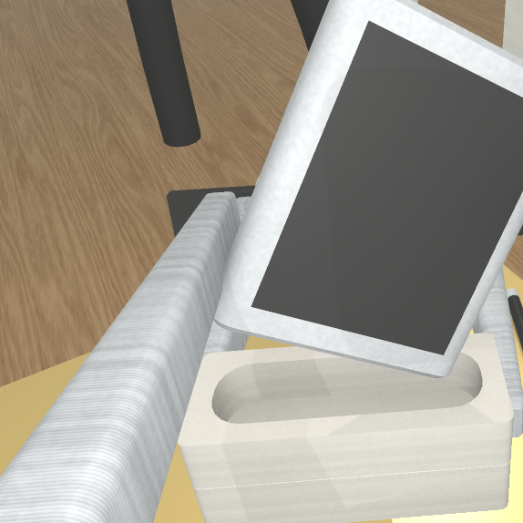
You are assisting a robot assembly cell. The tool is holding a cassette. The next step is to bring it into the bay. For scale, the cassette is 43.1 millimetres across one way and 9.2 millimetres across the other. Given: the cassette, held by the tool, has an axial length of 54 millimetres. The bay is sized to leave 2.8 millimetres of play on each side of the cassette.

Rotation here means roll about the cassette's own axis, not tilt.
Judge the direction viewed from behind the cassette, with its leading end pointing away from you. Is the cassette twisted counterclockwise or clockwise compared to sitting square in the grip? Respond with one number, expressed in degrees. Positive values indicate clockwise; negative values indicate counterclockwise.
-19
